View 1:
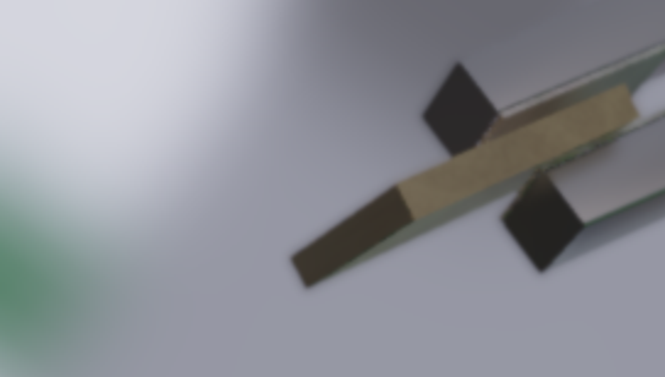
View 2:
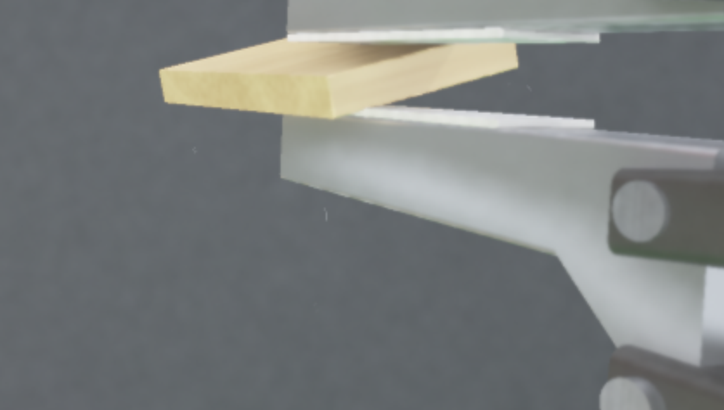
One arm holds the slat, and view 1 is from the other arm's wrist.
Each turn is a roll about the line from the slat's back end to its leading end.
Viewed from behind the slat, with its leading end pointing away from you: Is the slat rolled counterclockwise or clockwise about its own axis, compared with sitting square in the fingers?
counterclockwise
